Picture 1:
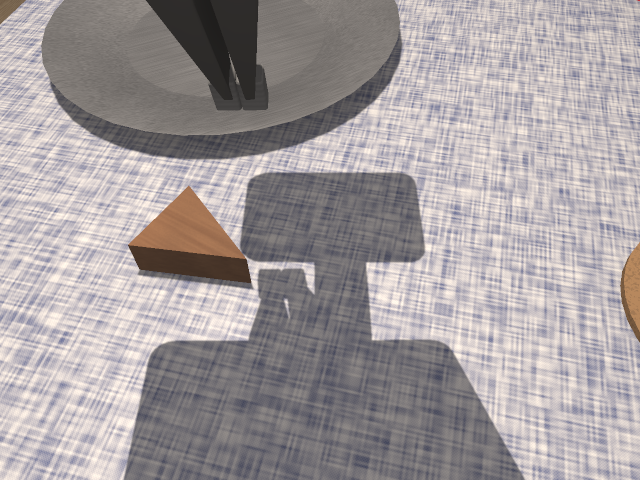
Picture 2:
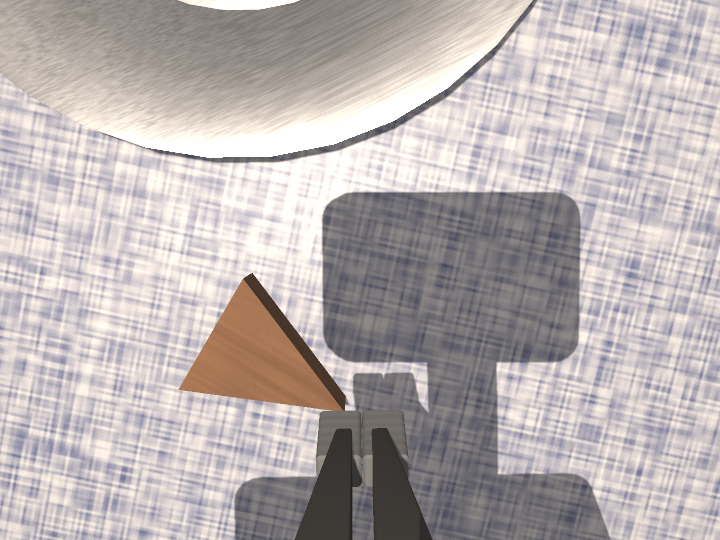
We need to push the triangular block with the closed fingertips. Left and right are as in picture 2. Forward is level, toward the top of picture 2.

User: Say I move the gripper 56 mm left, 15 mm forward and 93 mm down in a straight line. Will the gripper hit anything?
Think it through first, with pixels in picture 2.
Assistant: Path of the gripper's tip: [361, 424] to [202, 299]
Height above the table: 88 mm to -5 mm
After 81 mm, a finger hits the triangular block at [256, 331].
Answer: Yes
